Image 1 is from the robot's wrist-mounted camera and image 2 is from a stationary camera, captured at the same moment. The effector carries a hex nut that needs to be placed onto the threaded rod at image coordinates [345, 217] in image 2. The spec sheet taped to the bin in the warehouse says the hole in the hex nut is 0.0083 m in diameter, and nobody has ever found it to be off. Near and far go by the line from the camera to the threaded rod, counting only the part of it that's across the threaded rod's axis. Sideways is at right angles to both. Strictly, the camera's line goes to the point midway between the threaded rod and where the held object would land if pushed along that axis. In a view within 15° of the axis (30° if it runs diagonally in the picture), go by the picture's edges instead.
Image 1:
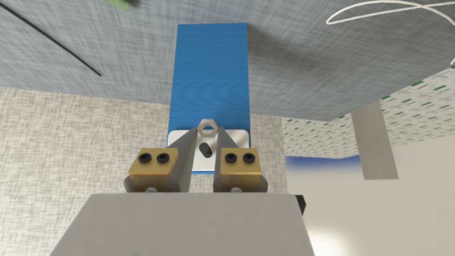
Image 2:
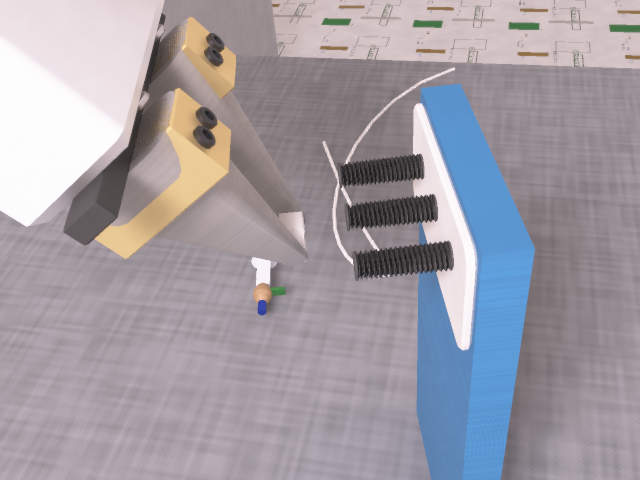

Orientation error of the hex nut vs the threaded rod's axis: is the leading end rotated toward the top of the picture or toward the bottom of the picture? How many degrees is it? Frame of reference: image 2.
1° down
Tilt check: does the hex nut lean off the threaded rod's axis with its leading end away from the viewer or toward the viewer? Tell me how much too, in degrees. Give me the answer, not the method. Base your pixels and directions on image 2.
1° toward
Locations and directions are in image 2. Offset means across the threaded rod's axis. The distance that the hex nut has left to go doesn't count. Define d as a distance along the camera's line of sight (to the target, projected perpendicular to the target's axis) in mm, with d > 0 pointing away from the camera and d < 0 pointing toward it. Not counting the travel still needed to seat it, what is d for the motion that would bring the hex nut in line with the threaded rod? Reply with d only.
-9.3
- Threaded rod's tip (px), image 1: (203, 147)
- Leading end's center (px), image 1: (208, 131)
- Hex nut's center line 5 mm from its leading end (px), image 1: (207, 129)
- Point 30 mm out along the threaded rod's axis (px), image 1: (197, 136)
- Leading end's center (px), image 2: (304, 236)
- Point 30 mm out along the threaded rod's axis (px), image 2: (237, 229)
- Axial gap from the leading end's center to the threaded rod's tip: 1.19 cm
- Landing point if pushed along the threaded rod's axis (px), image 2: (345, 232)
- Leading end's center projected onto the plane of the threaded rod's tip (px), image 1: (210, 135)
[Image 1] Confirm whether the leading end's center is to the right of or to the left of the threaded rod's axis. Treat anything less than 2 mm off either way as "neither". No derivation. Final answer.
Right
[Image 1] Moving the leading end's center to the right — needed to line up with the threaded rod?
No
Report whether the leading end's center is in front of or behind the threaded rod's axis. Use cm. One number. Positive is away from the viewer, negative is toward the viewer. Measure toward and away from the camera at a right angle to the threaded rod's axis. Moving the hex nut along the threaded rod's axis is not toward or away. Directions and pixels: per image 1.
0.60
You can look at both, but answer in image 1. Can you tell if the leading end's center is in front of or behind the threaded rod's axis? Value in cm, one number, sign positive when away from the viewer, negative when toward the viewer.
0.60
